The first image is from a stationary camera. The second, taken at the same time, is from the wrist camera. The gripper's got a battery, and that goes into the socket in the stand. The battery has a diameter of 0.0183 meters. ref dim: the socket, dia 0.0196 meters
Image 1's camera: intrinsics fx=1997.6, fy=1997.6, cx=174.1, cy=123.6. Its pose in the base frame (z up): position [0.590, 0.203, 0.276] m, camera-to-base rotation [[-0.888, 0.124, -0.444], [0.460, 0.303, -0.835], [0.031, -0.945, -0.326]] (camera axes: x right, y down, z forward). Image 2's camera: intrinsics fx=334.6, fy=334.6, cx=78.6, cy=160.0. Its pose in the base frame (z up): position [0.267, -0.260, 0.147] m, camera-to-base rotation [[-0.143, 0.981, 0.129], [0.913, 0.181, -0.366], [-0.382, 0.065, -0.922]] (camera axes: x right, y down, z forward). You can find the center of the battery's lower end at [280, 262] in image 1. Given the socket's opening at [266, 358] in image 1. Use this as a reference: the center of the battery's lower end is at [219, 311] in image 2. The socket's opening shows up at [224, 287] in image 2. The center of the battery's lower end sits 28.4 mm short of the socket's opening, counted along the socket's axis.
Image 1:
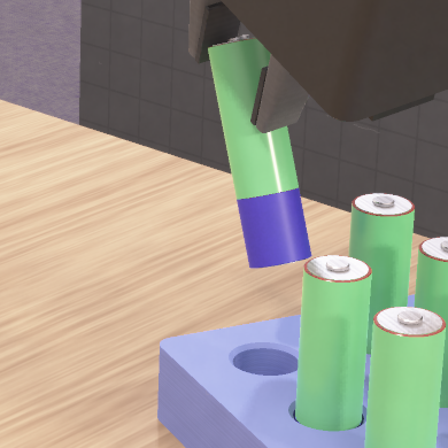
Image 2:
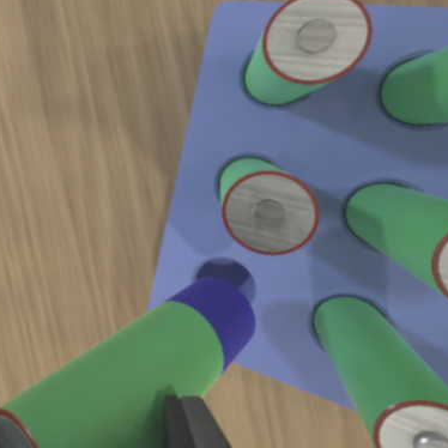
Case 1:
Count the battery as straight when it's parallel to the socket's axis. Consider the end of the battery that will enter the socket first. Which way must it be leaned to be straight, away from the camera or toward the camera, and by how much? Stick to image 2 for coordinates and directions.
Toward the camera, 2.1°
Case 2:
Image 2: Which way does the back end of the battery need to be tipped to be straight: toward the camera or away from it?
The back end needs to be tipped away from the camera.
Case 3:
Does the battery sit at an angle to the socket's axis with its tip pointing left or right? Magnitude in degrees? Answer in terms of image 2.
right, 22.4 degrees
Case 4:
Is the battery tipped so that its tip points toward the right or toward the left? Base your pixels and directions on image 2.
Its tip points toward the right.
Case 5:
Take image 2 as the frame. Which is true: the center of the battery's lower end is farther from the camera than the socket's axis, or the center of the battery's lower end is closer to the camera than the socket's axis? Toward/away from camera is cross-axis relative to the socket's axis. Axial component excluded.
closer
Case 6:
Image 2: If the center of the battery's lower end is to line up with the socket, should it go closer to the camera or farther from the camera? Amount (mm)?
farther, 5.3 mm
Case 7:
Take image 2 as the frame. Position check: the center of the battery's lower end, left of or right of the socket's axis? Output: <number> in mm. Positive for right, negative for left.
-1.7
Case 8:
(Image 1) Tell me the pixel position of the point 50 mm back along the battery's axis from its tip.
[248, 92]
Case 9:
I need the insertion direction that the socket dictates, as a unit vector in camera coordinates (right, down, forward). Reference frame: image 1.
[-0.03, 0.95, 0.33]
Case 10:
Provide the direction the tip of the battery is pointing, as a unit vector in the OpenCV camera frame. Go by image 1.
[0.19, 0.98, 0.00]
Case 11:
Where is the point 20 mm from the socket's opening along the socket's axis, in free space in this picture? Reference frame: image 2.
[226, 315]
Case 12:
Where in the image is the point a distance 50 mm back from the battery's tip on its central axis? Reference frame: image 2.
[93, 420]
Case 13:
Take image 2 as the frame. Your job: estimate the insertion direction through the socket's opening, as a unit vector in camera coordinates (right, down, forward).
[0.38, -0.07, 0.92]
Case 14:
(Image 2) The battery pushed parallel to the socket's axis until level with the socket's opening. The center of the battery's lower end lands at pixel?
[219, 271]
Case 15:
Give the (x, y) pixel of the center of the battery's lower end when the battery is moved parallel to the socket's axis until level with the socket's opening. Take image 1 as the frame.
[276, 352]
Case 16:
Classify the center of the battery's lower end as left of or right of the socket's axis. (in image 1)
right
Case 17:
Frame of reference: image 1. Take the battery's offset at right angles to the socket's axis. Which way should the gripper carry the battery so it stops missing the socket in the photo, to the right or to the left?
It should carry it to the left.
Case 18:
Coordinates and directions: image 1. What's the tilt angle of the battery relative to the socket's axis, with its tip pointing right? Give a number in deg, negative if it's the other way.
+13.7
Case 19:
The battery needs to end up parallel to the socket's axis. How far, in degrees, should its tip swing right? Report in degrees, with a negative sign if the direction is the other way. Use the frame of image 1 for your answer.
-13.7
